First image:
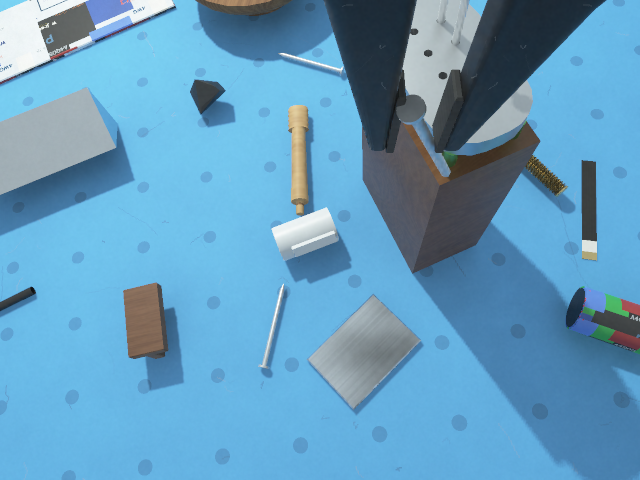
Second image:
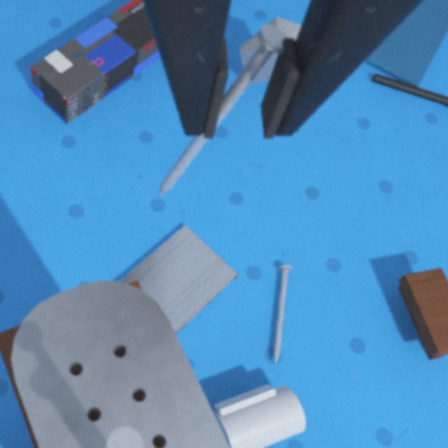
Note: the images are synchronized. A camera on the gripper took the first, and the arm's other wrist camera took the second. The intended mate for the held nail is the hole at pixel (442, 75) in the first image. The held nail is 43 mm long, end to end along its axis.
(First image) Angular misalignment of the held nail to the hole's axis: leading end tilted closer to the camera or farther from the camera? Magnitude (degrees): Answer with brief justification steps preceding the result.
Leading end at (447, 176)
30 mm back along its center line: (424, 133)
If it were straight, that would be at (470, 107)
The difference has a component of 29.6 px closer to the camera
At about 4.19 px/mm, that's 29.6 / 4.19 = 7.1 mm
Its upper end leans asin(7.1 / 30) = 14° that way, so its leading end points farther from the camera
Answer: 14 degrees farther
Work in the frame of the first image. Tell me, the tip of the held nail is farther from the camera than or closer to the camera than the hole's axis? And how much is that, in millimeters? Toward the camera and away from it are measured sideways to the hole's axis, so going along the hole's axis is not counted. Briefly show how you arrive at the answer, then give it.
The first image: leading end at (447, 176), hole at (442, 75)
The second image: leading end at (158, 194), hole at (139, 395)
Let g be the gap along the axis, d the offset away from the first image's camera, and s the offset to the right in the first image
s ≈ 8.4 mm
In the first image it looks -24.1 mm out along the axis: 0.63 g + 0.78 d - 0.03 s = -24.1
In the second image it looks 38.1 mm out along the axis: 0.21 g - 0.96 d - 0.19 s = 38.1
Solving: g = 10.5 mm, d = -39.1 mm
Answer: 39.1 mm closer
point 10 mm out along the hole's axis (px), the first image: (447, 52)
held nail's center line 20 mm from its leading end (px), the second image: (205, 132)
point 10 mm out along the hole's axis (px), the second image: (144, 384)
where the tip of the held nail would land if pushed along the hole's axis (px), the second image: (152, 217)
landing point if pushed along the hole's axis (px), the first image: (442, 193)
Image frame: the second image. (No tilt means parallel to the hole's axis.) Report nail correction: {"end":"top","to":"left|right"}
{"end":"top","to":"left"}
